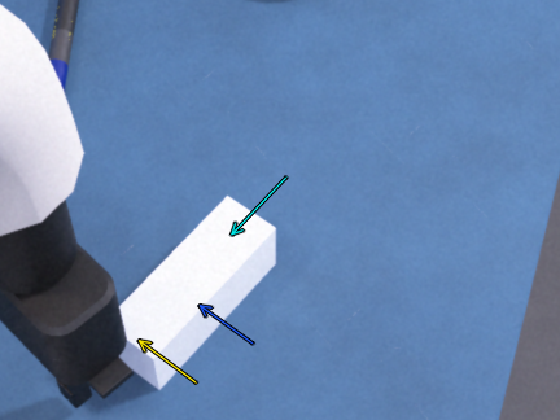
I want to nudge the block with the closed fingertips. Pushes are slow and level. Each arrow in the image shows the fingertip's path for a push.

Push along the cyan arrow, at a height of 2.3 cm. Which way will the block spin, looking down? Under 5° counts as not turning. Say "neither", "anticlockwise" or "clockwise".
neither
